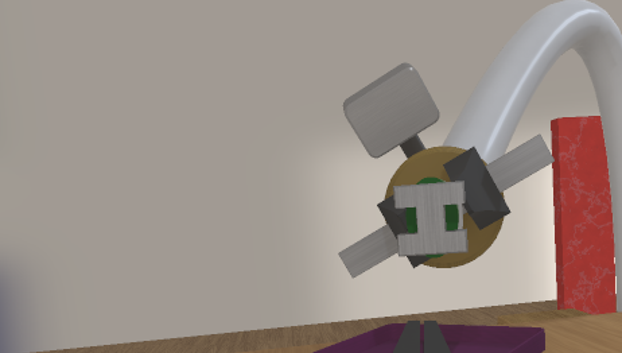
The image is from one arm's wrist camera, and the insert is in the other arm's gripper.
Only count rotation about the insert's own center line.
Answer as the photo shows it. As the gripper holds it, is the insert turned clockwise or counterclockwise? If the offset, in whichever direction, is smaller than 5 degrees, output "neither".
clockwise
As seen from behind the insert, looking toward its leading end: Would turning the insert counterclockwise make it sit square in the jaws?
no
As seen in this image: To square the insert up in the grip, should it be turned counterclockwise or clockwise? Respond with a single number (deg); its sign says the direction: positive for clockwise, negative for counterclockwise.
-26
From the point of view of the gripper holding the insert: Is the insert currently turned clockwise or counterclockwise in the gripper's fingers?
counterclockwise
